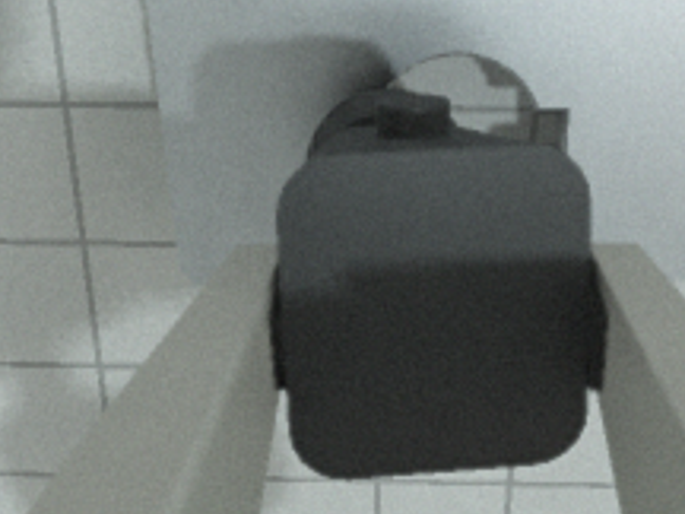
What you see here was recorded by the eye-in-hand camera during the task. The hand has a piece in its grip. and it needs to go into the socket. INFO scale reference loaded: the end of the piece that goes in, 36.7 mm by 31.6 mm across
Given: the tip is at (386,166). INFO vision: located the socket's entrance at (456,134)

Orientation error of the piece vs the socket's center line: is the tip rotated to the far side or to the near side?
Far side
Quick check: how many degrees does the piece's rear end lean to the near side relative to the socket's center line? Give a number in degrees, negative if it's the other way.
9
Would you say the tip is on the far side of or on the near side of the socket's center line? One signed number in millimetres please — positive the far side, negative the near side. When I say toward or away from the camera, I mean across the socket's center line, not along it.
3.8
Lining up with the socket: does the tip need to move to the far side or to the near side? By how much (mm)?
3.8 mm to the near side
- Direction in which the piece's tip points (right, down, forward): [-0.08, -0.19, 0.98]
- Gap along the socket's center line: 5.5 mm
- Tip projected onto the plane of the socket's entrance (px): (387,155)
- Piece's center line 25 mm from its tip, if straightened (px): (383,226)
